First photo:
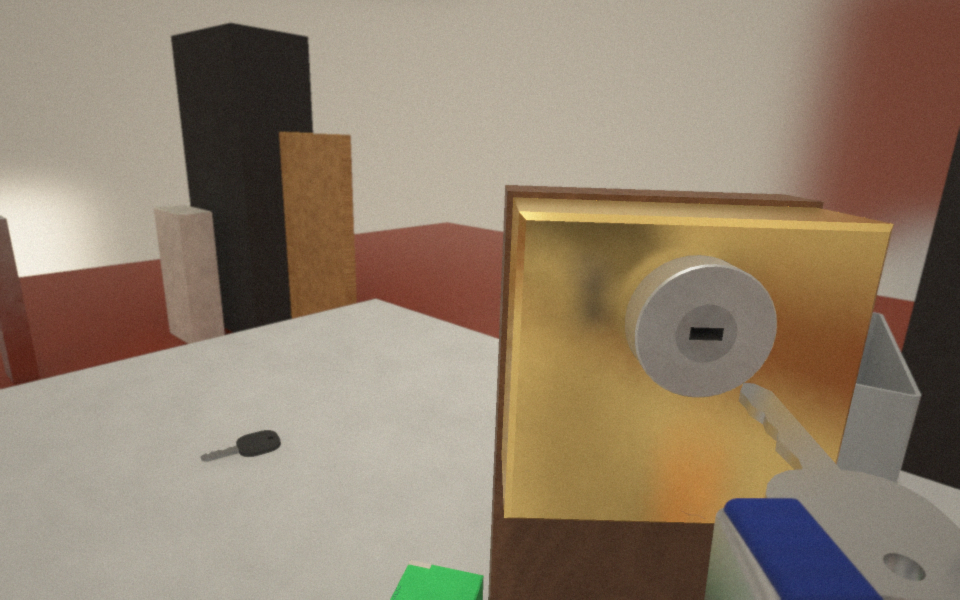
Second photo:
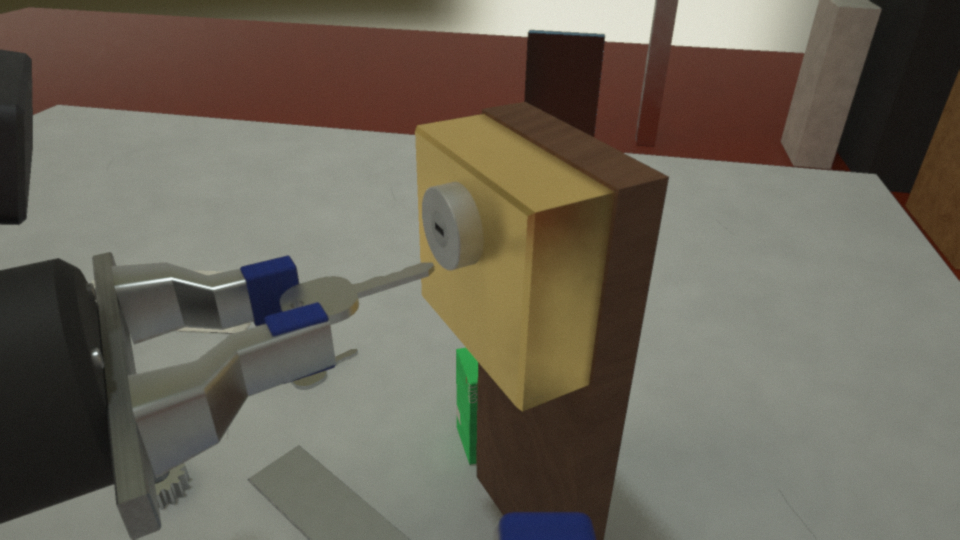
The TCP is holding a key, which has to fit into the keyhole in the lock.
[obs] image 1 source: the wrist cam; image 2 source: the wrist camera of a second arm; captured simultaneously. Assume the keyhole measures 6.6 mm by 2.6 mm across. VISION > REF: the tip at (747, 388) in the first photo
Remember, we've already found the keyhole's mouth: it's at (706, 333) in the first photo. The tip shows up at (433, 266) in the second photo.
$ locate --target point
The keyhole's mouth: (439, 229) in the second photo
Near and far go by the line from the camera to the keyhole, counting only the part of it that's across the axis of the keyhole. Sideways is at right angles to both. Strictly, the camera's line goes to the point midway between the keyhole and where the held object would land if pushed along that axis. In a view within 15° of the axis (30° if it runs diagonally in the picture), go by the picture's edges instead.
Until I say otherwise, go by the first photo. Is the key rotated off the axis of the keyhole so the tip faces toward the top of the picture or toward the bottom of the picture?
up
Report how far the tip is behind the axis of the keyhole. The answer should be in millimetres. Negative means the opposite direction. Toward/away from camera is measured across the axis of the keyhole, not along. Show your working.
The first photo: tip at (747, 388), keyhole at (706, 333)
The second photo: tip at (433, 266), keyhole at (439, 229)
Let g be the gap along the axis, d the offset away from the first photo's camera, and s the offset downward in the first photo
s ≈ 2.2 mm
In the first photo it looks 12.3 mm out along the axis: 0.49 g + 0.87 d - 0.02 s = 12.3
In the second photo it looks 4.8 mm out along the axis: 0.93 g - 0.12 d + 0.36 s = 4.8
Solving: g = 5.7 mm, d = 11.0 mm
Answer: 11.0
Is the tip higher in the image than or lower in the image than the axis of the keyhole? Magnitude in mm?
lower, 2.2 mm
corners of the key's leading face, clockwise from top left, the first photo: (743, 383), (753, 383), (751, 393), (741, 393)
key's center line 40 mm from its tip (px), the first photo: (879, 551)
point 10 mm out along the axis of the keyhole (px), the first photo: (727, 353)
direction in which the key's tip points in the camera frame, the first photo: [0.04, -0.34, 0.94]
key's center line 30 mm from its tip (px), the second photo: (343, 294)
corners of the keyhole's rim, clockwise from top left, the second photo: (434, 221), (443, 230), (443, 237), (435, 228)
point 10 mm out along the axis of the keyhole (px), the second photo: (411, 236)
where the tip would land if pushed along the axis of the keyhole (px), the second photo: (449, 262)
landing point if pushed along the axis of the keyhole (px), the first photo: (734, 375)
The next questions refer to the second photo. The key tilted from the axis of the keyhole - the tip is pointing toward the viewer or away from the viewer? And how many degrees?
toward, 4°
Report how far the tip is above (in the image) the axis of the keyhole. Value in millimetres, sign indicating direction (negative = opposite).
-11.1
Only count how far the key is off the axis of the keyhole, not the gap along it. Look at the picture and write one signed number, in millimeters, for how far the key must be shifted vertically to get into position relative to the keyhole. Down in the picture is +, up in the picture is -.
-11.1 mm
